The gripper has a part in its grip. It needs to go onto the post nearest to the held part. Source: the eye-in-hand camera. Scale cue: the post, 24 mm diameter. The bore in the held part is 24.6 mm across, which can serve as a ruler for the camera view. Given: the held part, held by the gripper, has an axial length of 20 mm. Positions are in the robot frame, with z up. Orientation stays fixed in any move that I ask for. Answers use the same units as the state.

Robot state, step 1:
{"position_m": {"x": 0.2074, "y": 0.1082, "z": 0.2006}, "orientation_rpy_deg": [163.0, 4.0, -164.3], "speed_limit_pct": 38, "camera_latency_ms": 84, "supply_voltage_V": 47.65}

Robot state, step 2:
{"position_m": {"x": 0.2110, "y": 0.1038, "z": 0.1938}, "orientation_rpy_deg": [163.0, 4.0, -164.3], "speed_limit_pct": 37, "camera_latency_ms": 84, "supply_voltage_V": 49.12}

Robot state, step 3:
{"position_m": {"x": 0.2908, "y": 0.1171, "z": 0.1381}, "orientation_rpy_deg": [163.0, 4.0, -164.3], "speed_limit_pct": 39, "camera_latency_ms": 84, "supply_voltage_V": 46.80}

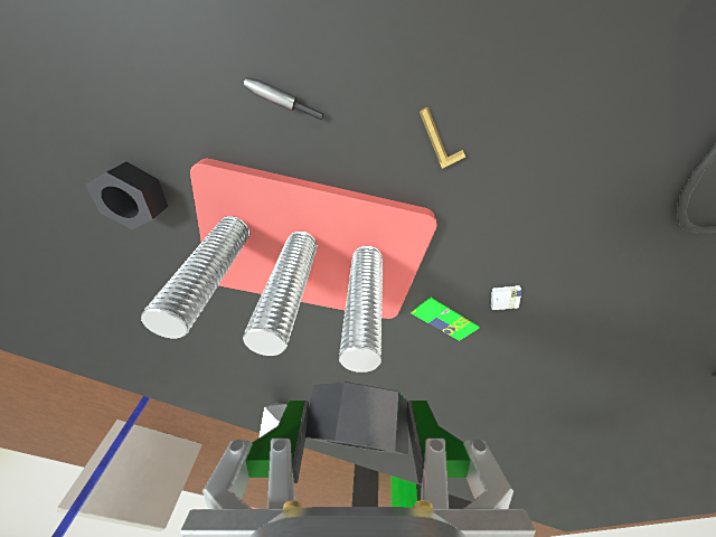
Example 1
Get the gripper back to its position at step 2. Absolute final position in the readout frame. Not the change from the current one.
{"x": 0.2110, "y": 0.1038, "z": 0.1938}
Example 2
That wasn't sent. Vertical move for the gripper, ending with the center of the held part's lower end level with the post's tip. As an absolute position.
{"x": 0.2908, "y": 0.1171, "z": 0.1128}
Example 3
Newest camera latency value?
84 ms
